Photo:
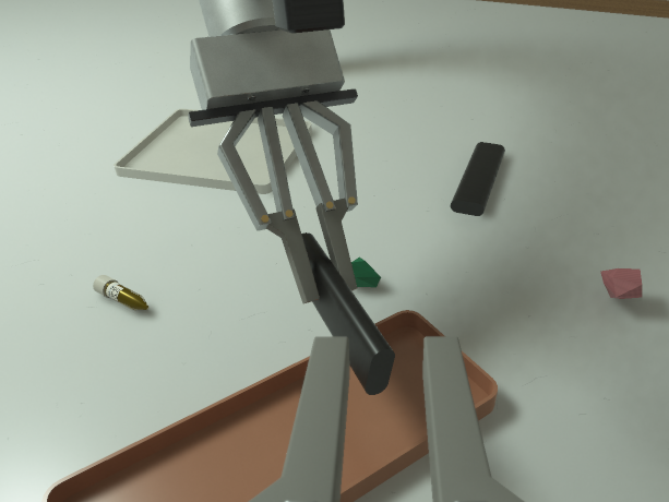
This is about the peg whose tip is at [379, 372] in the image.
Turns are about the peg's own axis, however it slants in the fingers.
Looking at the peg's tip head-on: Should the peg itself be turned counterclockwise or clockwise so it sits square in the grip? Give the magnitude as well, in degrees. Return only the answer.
Counterclockwise, 10°
